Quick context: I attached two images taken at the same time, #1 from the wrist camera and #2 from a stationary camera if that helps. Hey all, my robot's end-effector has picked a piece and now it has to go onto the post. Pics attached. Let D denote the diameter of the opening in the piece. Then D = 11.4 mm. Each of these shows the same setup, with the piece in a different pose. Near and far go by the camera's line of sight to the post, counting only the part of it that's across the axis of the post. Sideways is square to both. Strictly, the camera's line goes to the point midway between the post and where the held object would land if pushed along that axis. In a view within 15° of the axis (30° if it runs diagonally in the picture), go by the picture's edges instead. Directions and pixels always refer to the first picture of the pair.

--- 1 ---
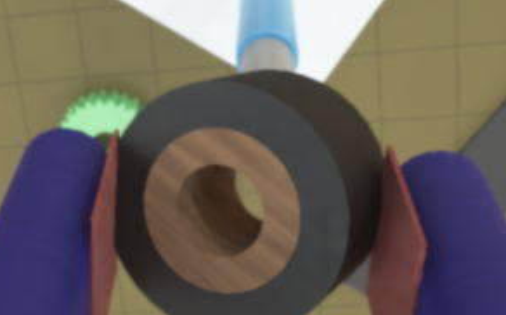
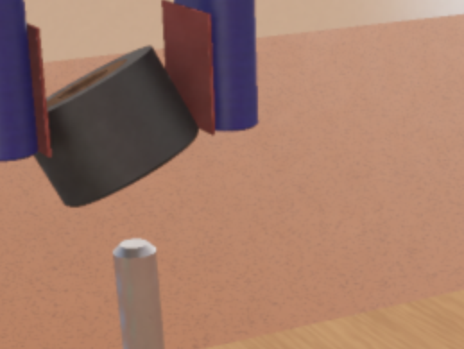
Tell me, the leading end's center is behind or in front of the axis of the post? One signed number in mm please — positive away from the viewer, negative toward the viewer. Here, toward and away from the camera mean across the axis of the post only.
1.8

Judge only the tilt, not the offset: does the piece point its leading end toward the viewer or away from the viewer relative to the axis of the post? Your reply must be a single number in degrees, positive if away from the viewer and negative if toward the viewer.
17.0

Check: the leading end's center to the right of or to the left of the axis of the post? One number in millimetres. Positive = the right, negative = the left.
0.7

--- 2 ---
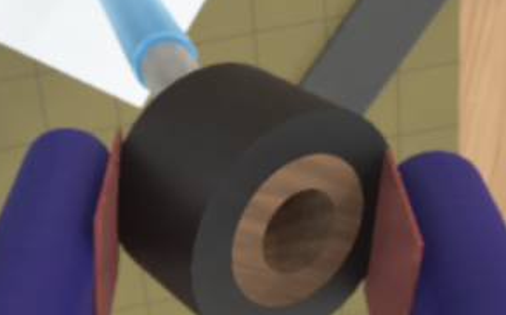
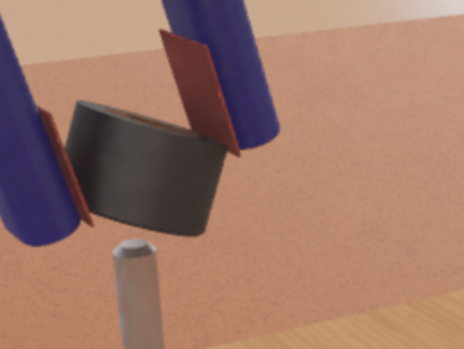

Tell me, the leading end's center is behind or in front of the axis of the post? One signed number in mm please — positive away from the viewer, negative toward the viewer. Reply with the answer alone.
1.6

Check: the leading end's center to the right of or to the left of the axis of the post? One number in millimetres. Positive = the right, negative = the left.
-2.4

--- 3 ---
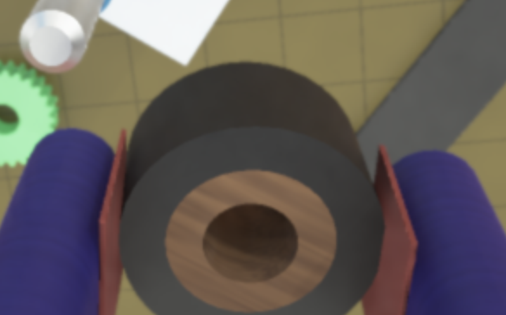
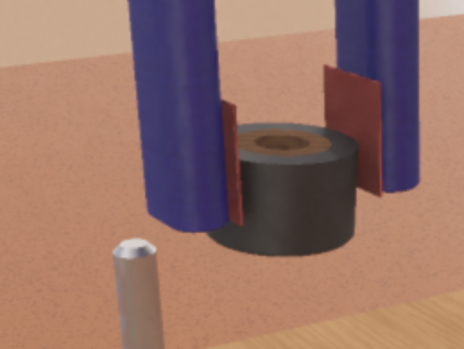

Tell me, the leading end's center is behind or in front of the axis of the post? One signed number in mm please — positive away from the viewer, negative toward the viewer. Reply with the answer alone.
11.4

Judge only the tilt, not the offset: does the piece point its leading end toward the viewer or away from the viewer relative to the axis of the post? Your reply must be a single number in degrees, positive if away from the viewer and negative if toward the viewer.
-2.0

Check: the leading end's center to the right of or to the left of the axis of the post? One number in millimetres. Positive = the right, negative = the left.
28.7

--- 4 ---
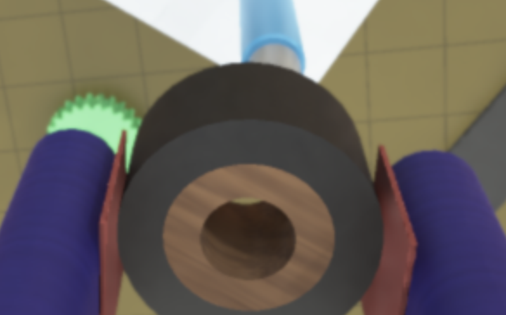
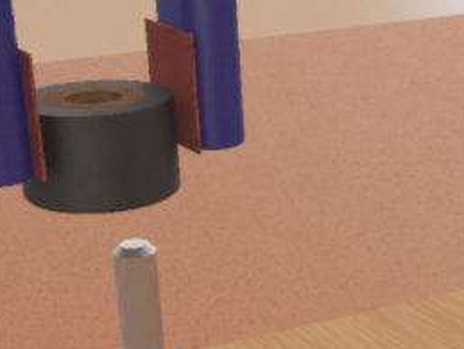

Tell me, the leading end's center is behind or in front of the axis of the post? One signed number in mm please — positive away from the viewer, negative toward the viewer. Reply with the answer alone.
-0.8

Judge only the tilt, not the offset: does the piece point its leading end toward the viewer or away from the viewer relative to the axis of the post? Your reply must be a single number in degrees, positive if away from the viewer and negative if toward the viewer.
0.0

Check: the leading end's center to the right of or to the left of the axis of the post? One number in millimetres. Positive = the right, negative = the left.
-5.4

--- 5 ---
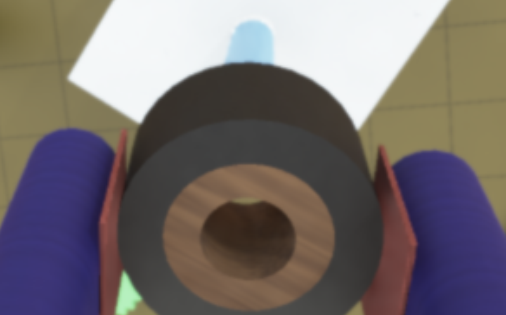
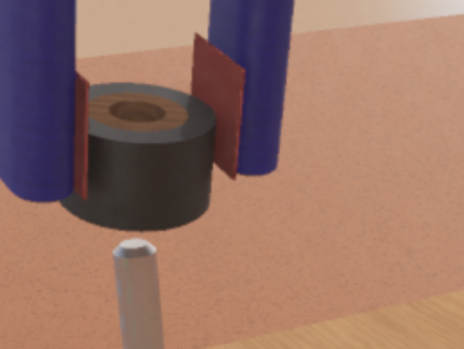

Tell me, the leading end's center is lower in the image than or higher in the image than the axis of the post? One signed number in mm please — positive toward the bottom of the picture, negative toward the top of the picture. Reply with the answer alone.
-1.3

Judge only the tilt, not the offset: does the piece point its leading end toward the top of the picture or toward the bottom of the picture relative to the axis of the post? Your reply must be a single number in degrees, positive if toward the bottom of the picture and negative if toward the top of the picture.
-11.1

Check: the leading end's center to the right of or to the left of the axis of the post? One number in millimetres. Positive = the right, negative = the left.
1.5

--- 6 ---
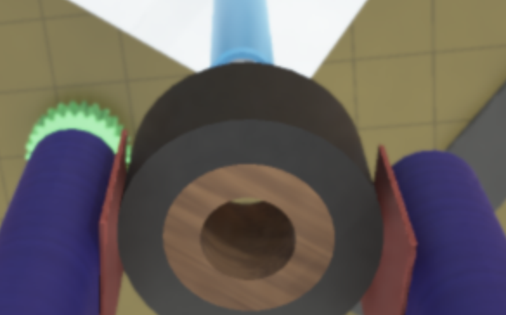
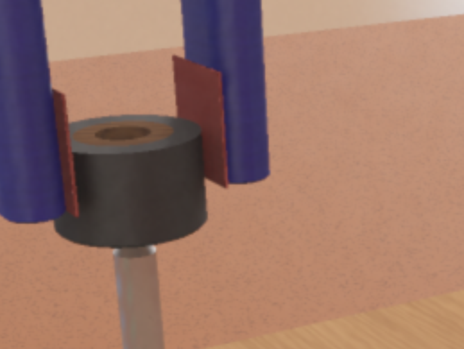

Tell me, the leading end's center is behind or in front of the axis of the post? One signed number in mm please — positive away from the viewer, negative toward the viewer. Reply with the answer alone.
0.0

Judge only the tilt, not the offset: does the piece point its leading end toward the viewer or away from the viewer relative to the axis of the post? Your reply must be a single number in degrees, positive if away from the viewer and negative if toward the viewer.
0.0

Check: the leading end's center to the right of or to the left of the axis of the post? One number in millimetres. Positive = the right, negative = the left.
0.0
